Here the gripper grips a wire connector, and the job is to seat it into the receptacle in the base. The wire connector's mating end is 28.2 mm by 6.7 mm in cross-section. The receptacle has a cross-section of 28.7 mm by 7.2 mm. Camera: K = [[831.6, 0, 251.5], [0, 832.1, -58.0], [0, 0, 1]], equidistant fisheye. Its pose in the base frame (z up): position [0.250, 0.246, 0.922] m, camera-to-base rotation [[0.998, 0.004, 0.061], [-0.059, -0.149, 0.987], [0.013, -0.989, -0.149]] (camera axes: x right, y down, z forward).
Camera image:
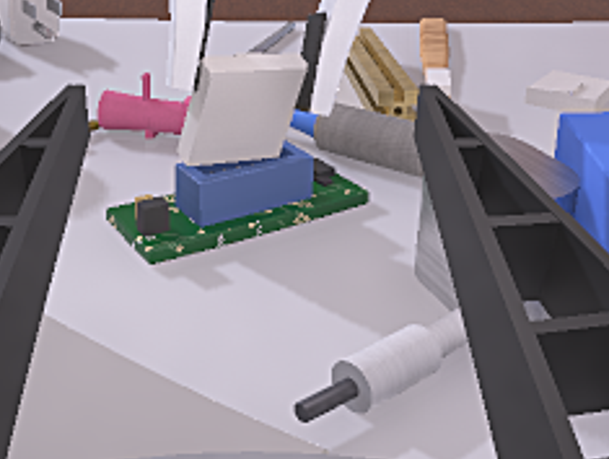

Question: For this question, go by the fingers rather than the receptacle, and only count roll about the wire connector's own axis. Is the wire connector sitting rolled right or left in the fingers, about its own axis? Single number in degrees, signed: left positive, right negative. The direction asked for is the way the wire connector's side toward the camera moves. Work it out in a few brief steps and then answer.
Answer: Across its bottom, its midline runs from [181, 159] to [272, 150]
Square in the fingers, that would run from [177, 145] to [278, 163]
So it's rolled about 24° right
Final answer: -24
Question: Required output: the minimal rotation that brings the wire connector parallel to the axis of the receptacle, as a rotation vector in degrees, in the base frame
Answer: [-13, -13, 0]
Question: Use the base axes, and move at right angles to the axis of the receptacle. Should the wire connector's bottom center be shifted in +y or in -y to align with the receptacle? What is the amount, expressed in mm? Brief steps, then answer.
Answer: Move right ≈ 4.5 mm, along [1.00, -0.05, 0.00]
Move away from the camera ≈ 2.4 mm, along [0.05, 1.00, 0.00]
y: 4.5 × -0.05 + 2.4 × 1.0 = 2.2 mm
Final answer: +y, 2.2 mm
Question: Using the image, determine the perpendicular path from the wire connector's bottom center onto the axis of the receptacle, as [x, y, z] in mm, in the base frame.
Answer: [4.6, 2.2, 0.0]
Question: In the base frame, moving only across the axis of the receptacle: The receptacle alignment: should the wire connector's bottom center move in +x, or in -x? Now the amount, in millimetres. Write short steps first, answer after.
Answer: Move right ≈ 4.5 mm, along [1.00, -0.05, 0.00]
Move away from the camera ≈ 2.4 mm, along [0.05, 1.00, 0.00]
x: 4.5 × 1.0 + 2.4 × 0.05 = 4.6 mm
Final answer: +x, 4.6 mm
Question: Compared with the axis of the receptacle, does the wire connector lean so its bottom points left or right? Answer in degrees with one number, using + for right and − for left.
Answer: -14
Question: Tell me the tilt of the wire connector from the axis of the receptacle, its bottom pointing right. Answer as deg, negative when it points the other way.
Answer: -14
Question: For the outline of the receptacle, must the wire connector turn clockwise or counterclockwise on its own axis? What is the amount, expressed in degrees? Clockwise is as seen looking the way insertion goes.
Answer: Counterclockwise, 2°
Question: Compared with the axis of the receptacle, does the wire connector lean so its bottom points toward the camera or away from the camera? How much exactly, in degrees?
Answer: Away, 13°
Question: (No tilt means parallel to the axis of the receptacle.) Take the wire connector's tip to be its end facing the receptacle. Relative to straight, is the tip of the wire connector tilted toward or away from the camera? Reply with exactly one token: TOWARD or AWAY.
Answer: AWAY
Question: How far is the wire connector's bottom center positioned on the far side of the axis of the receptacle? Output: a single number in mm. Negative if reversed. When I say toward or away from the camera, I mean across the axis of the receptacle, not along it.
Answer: -2.4
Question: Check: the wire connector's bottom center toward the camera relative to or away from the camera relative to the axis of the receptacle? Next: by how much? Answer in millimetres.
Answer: Toward, 2.4 mm
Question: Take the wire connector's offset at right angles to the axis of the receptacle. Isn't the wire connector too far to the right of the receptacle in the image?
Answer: No
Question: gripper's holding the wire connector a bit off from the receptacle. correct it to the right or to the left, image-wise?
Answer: to the right
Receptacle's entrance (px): [245, 160]
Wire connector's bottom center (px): [228, 155]
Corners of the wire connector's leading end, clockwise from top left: [176, 151], [267, 143], [278, 157], [186, 167]
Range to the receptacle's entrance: 23.0 cm
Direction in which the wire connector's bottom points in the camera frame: [-0.25, 0.90, 0.35]
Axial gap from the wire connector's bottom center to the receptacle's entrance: 2.5 mm
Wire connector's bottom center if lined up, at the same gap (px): [245, 151]
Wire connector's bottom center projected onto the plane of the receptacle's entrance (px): [228, 163]
